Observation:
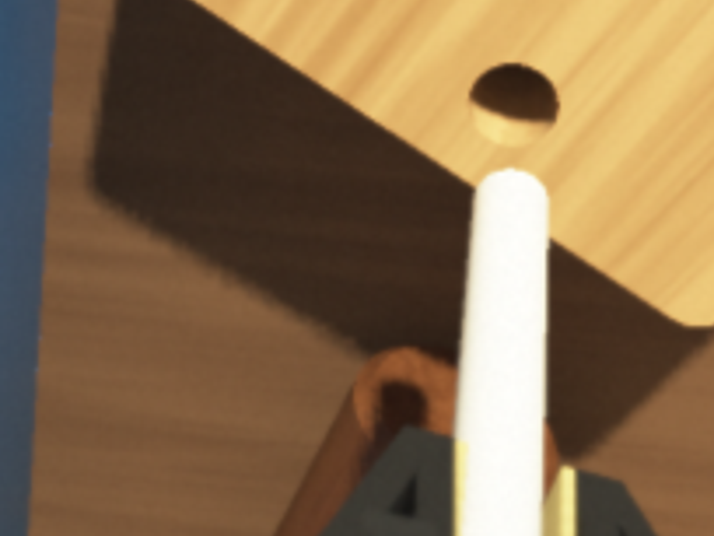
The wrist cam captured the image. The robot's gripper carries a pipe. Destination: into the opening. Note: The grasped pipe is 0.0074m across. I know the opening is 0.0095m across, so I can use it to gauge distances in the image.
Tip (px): (510, 203)
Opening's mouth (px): (513, 105)
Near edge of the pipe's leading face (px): (512, 170)
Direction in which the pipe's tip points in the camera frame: [0.00, -0.69, 0.73]

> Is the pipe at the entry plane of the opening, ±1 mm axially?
No
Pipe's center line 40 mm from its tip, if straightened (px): (495, 480)
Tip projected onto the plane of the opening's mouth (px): (514, 131)

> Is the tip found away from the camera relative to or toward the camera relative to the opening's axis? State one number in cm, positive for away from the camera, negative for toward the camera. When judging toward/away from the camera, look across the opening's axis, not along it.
+0.30

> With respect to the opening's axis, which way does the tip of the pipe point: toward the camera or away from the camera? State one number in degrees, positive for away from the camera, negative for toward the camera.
0
